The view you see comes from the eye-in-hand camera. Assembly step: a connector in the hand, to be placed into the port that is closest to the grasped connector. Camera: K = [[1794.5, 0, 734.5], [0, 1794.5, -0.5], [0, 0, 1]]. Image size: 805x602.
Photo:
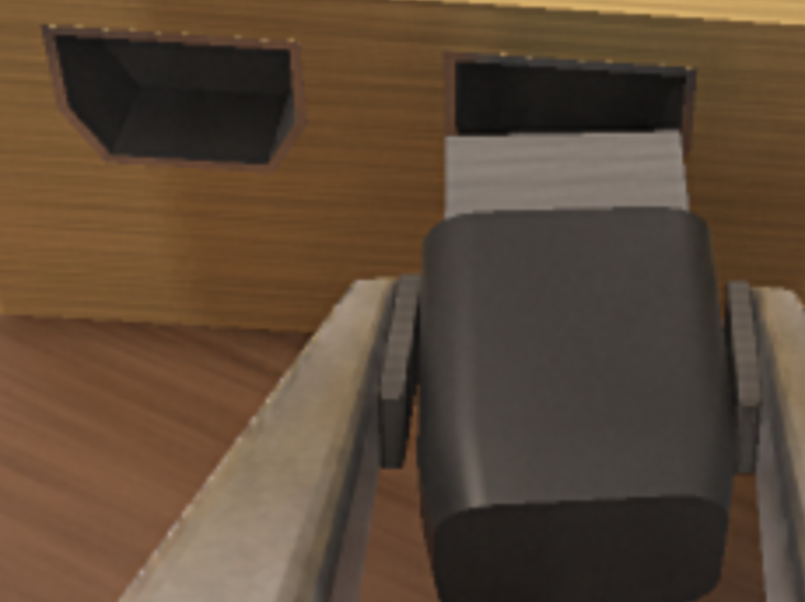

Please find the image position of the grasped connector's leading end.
(562, 183)
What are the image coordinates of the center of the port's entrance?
(568, 127)
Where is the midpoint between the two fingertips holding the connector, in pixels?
(575, 312)
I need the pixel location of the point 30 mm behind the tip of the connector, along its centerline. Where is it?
(578, 494)
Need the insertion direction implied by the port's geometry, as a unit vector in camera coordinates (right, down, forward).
[0.01, -0.61, 0.79]
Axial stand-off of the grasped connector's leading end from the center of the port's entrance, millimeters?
7.3 mm
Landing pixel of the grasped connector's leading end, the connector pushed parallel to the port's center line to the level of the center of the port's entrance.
(569, 127)
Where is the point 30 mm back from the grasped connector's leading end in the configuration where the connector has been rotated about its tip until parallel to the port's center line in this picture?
(527, 470)
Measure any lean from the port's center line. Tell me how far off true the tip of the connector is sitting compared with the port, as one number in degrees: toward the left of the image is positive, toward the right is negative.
7°
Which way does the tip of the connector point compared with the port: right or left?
Left
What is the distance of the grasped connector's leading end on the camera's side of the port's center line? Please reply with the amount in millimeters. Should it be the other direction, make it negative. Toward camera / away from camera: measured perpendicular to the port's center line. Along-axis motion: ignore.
0.1
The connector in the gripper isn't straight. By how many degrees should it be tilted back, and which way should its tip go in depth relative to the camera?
5°, tip away from the camera
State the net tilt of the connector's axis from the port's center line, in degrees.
9°
